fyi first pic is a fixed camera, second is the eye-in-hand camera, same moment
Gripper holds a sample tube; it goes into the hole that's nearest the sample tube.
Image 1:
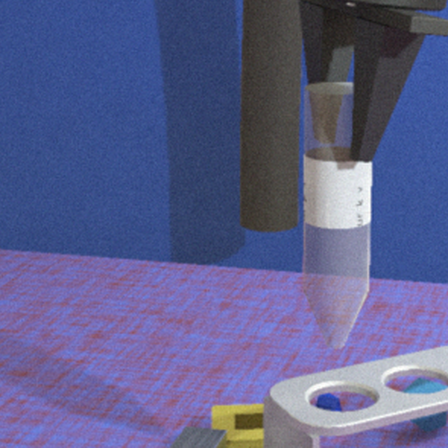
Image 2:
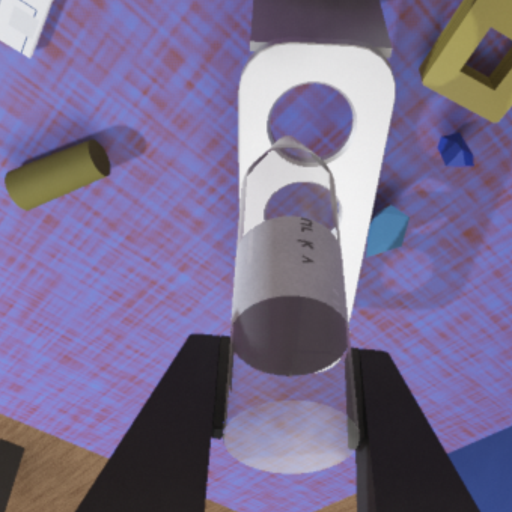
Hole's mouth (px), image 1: [342, 396]

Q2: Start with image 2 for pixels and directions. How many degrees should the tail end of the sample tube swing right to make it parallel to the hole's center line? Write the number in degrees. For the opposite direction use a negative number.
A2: 0

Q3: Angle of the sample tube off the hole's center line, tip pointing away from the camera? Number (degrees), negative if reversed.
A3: 0
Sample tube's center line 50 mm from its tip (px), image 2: [289, 250]
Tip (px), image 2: [288, 145]
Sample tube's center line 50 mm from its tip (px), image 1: [336, 228]
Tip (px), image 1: [335, 345]

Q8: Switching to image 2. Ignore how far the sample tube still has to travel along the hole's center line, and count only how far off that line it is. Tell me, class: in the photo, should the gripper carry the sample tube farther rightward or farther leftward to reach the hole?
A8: It should carry it farther rightward.

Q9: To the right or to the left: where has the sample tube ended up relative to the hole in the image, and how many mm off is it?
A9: To the left, 8.0 mm
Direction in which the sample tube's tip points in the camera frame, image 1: [-0.02, 0.98, 0.18]
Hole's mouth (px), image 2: [311, 126]
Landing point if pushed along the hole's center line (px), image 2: [287, 101]
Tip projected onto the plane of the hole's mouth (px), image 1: [334, 407]
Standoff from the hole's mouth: 27.2 mm
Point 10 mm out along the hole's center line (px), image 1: [342, 373]

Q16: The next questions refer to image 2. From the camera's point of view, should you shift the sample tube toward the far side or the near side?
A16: The far side

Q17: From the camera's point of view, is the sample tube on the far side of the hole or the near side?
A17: The near side
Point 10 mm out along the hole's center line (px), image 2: [312, 142]

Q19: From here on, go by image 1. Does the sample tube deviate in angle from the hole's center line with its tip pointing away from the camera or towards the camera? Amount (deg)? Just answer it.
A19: 0°
